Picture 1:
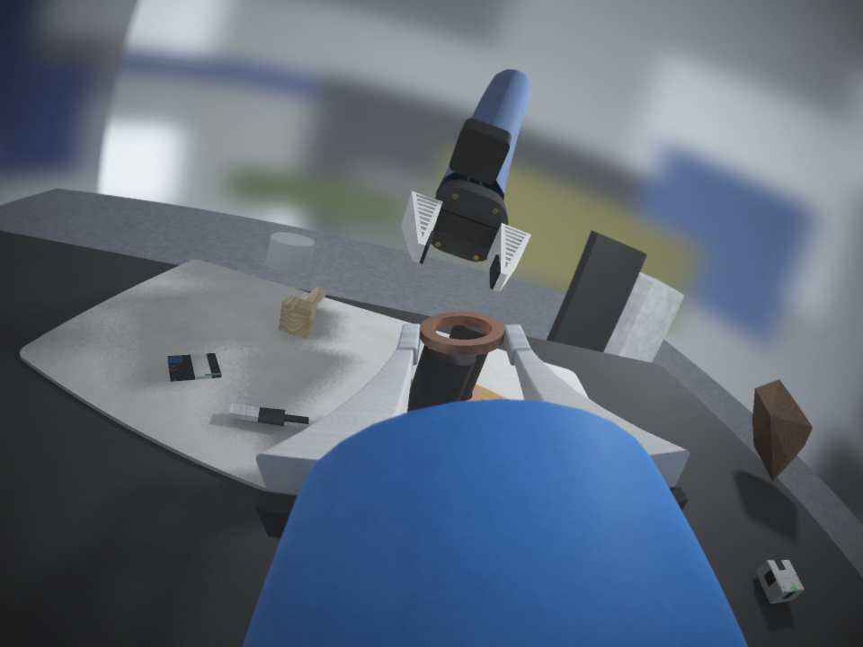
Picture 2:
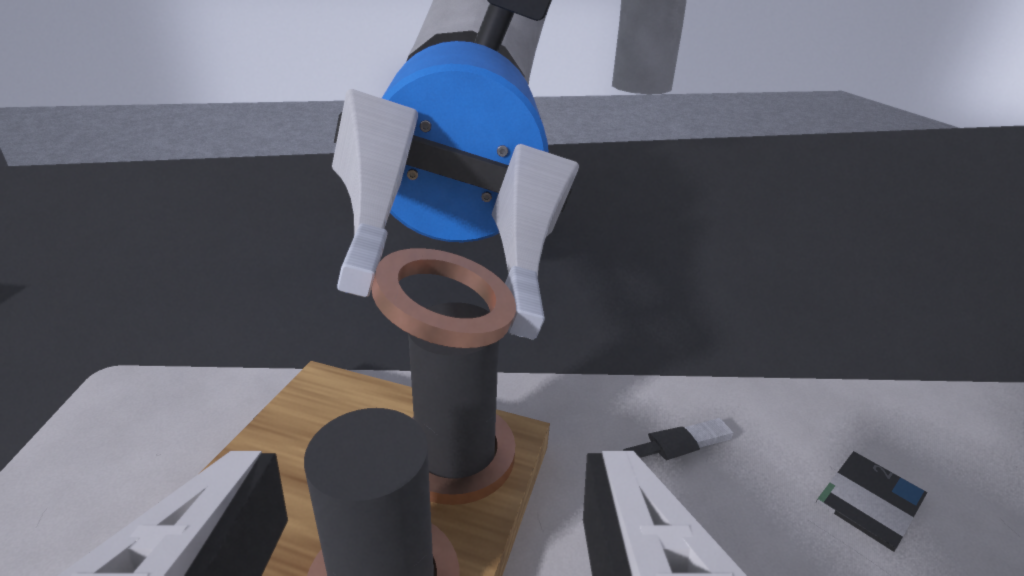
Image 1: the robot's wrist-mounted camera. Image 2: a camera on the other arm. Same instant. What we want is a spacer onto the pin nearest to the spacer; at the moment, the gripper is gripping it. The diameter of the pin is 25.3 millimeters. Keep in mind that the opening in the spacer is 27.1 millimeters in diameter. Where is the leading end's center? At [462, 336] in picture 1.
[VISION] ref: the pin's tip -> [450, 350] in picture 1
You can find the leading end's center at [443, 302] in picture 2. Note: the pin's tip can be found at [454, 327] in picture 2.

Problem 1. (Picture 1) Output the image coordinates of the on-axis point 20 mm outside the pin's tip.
[464, 312]

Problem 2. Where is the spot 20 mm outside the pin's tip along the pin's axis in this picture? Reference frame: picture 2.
[453, 264]

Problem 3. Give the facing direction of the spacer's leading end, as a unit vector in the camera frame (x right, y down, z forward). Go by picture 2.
[-0.32, 0.81, 0.48]

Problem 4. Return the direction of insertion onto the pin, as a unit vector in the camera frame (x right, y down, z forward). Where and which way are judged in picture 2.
[-0.04, 0.85, 0.52]

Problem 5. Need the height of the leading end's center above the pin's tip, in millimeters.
8 mm

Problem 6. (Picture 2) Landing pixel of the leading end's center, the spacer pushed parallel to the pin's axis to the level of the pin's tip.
[443, 327]

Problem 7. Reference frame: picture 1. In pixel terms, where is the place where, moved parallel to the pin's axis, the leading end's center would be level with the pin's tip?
[456, 352]

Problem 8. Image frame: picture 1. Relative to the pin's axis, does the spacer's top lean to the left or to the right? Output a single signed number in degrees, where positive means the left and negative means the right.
16

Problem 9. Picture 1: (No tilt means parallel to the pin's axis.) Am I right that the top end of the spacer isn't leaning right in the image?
Yes
